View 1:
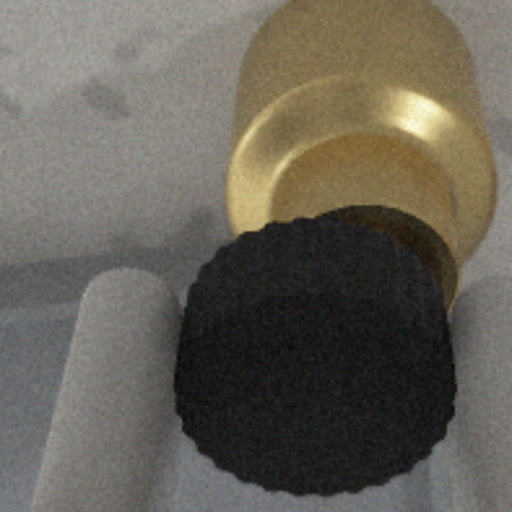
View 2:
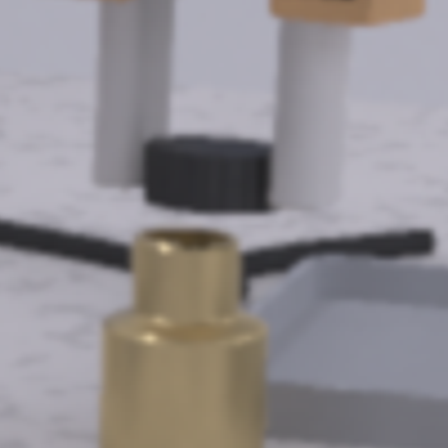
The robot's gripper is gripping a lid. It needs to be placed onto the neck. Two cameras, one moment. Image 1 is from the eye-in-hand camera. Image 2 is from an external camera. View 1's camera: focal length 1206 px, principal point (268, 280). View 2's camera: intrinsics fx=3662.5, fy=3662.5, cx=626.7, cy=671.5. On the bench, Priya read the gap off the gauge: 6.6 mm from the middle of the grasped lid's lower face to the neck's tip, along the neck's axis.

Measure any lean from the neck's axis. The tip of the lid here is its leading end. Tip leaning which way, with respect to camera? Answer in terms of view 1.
Toward the camera.
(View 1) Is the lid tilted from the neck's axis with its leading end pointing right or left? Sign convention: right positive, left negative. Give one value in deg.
0
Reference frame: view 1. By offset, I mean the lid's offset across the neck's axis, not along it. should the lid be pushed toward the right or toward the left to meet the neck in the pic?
toward the right
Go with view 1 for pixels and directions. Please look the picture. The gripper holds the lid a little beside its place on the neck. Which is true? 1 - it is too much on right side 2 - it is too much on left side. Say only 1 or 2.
2
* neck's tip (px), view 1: (364, 283)
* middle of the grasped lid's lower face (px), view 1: (314, 324)
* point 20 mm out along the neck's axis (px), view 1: (369, 413)
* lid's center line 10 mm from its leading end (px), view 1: (314, 393)
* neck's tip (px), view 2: (187, 236)
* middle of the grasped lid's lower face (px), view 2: (213, 204)
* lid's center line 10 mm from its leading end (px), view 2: (215, 150)
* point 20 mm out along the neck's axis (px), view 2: (189, 130)
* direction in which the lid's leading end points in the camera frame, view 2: [-0.07, 0.96, 0.27]
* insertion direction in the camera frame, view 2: [-0.06, 0.95, 0.31]
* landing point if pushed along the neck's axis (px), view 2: (212, 239)
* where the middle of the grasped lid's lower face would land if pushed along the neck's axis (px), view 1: (315, 285)
